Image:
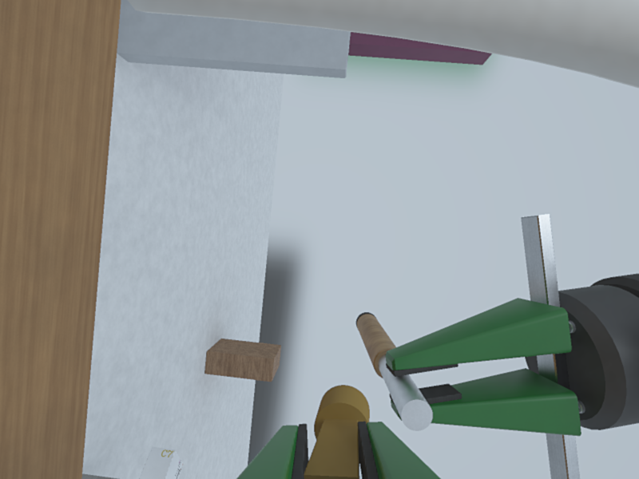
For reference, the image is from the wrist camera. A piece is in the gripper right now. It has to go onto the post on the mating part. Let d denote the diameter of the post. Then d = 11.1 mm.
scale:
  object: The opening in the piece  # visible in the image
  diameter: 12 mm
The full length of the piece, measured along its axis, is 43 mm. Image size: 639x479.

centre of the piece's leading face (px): (344,409)
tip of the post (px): (416,415)
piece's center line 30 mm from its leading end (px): (336,460)
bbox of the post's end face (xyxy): [401, 399, 432, 431]
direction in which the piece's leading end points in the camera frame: [0.14, -0.03, 0.99]
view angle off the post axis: 28 degrees
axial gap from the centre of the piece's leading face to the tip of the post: 1.3 mm
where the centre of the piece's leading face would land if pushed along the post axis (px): (344,407)
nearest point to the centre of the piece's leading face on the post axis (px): (417,416)
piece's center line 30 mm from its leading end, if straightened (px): (351,458)
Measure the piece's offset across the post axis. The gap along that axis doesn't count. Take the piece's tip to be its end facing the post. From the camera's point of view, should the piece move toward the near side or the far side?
Toward the far side.
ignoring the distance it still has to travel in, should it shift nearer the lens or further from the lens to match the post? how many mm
further from the lens, 10.9 mm
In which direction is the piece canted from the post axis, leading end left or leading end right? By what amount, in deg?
right, 8 degrees
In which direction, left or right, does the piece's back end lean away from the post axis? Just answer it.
left
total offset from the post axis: 25.8 mm
